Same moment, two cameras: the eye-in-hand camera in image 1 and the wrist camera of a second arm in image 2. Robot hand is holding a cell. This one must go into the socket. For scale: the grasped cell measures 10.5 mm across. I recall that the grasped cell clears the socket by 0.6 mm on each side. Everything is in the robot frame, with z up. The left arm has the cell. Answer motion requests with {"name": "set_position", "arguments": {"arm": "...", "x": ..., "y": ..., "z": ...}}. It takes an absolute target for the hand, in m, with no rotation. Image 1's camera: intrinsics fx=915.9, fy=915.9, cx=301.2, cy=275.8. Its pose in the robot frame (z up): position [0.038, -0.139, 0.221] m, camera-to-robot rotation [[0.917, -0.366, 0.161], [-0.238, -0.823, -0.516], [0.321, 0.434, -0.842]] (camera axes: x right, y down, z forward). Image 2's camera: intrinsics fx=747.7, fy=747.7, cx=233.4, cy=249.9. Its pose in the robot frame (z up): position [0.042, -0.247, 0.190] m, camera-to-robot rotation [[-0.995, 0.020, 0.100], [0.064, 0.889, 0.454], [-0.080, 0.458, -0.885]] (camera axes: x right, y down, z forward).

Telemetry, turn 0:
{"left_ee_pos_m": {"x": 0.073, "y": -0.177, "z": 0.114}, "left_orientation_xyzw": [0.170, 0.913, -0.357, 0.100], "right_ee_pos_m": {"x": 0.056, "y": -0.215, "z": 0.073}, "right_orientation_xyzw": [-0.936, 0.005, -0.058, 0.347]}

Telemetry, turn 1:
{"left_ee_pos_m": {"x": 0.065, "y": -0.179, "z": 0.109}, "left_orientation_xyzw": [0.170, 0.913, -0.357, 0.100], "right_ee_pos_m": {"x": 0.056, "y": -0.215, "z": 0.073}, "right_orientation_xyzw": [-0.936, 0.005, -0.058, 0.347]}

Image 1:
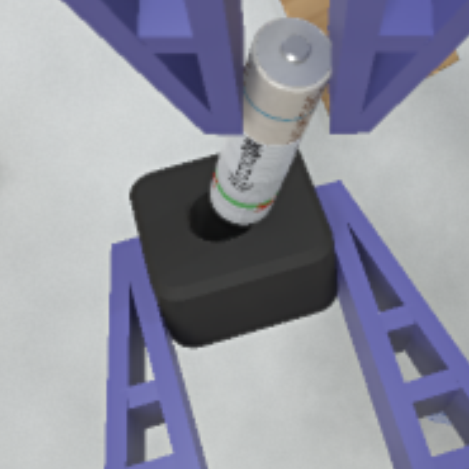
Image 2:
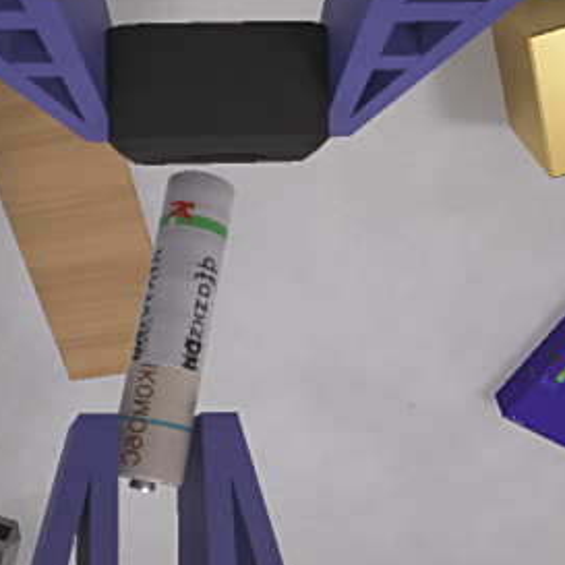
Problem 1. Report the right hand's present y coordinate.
-0.215
